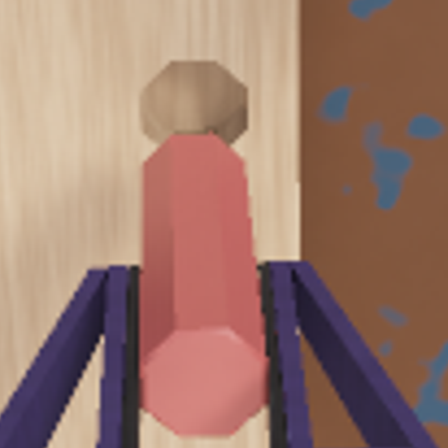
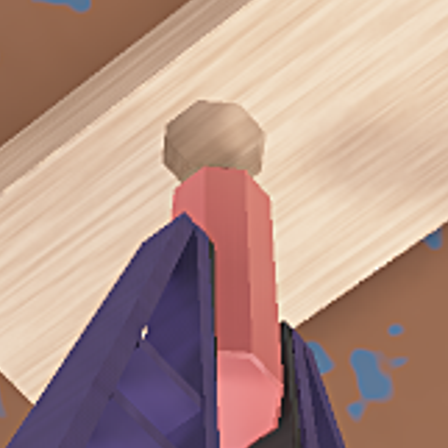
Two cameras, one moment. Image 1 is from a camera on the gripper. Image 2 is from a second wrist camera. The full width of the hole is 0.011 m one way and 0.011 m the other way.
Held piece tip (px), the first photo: [193, 179]
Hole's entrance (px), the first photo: [194, 110]
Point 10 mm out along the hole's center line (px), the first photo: [196, 152]
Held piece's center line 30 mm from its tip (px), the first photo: [201, 343]
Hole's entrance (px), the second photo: [214, 148]
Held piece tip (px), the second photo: [220, 210]
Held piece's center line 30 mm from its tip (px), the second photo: [221, 363]
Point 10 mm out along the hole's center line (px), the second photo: [214, 187]
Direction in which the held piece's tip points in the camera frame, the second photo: [0.00, -0.42, 0.91]
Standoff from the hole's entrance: 15 mm
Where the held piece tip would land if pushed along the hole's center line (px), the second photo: [219, 148]
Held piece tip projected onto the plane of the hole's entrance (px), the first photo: [191, 114]
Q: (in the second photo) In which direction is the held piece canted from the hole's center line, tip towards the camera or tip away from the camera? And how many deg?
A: Away, 0.3°
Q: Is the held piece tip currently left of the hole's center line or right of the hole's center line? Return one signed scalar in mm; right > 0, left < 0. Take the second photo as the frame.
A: 1
